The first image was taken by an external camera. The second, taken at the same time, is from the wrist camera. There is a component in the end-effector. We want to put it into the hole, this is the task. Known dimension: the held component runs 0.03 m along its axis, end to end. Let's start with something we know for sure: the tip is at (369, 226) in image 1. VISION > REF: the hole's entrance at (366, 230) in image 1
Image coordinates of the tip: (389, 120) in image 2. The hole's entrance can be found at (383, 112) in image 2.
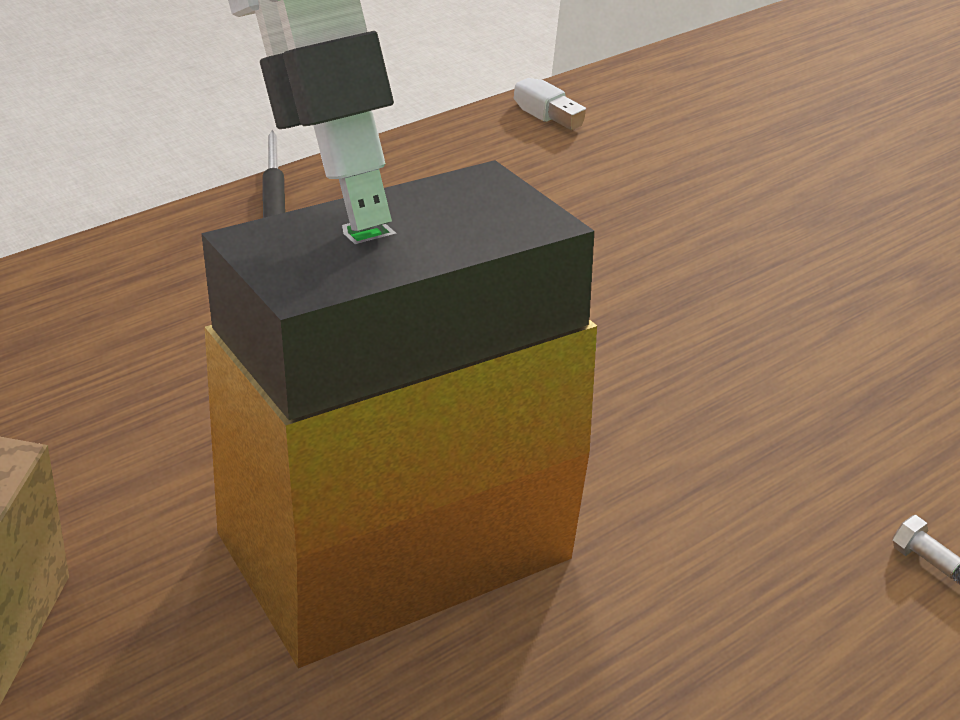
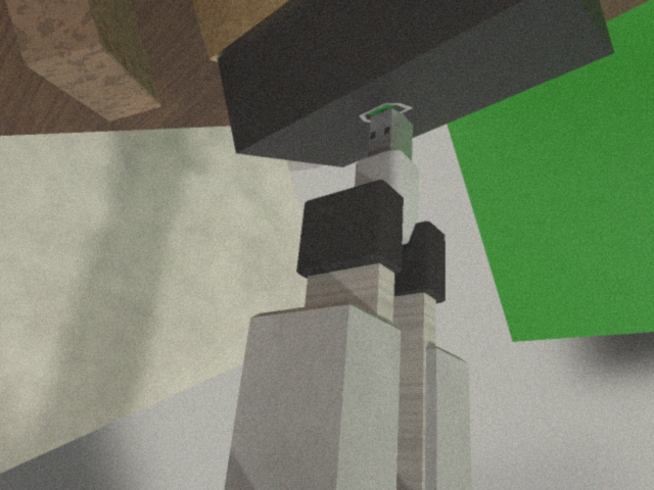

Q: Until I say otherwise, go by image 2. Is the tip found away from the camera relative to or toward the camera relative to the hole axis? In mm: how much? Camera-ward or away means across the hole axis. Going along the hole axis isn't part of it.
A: Away, 1.5 mm
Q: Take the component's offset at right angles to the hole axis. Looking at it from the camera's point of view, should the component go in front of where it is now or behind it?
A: front
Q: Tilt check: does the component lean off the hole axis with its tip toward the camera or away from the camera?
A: Away
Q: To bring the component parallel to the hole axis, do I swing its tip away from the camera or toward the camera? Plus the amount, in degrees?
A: Toward, 20.5°
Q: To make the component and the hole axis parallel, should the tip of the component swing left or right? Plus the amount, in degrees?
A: Left, 12.6°
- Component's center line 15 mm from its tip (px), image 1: (352, 159)
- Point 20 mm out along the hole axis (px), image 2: (403, 198)
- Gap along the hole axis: 1.7 mm
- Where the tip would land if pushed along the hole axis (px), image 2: (387, 114)
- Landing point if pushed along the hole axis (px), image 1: (370, 233)
